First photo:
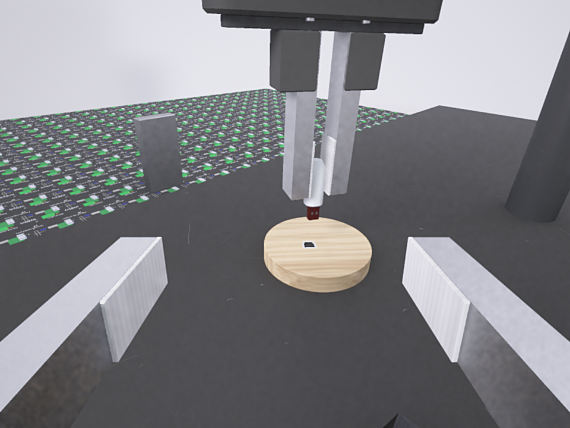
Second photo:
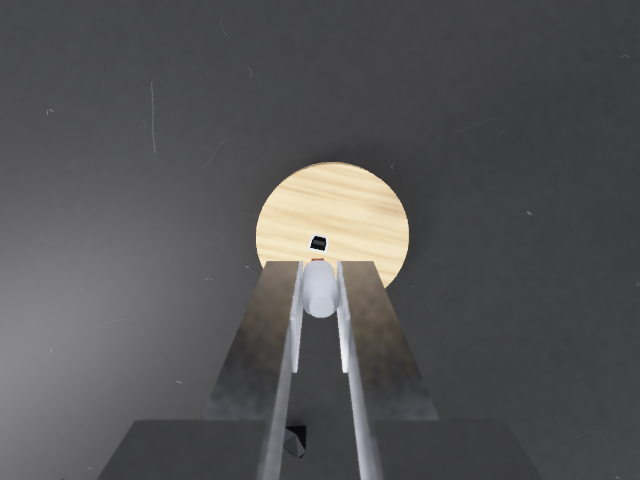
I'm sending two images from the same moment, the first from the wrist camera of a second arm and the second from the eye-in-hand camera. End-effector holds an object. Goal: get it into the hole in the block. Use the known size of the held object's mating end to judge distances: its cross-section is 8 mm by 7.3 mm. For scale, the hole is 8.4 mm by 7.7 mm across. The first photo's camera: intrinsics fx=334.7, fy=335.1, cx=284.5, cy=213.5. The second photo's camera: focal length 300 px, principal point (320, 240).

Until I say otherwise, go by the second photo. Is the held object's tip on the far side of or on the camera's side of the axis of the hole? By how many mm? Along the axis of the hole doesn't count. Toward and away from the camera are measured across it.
far side, 3 mm
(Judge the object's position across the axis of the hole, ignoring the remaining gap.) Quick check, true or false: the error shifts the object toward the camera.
False
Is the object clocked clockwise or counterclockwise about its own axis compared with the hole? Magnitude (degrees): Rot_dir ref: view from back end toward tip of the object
counterclockwise, 13°
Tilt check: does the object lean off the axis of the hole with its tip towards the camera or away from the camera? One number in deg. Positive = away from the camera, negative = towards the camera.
5
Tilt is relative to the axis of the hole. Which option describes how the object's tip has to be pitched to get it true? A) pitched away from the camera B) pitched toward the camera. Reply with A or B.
B
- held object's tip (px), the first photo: (311, 218)
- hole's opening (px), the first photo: (309, 244)
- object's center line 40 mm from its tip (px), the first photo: (315, 167)
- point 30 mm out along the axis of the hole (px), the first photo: (311, 211)
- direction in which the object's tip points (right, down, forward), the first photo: [-0.04, 0.92, 0.39]
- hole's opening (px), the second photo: (318, 243)
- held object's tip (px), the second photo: (317, 265)
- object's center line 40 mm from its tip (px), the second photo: (321, 300)
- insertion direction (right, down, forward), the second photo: [-0.01, -0.32, 0.95]
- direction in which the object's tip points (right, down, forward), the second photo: [-0.04, -0.23, 0.97]
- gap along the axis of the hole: 26 mm
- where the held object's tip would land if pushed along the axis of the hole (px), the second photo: (317, 247)
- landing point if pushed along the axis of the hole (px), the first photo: (309, 246)
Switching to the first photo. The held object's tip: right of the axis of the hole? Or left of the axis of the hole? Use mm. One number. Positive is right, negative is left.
0
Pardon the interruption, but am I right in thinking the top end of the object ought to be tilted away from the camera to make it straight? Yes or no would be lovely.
No
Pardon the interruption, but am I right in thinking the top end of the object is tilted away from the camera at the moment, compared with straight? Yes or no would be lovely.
Yes
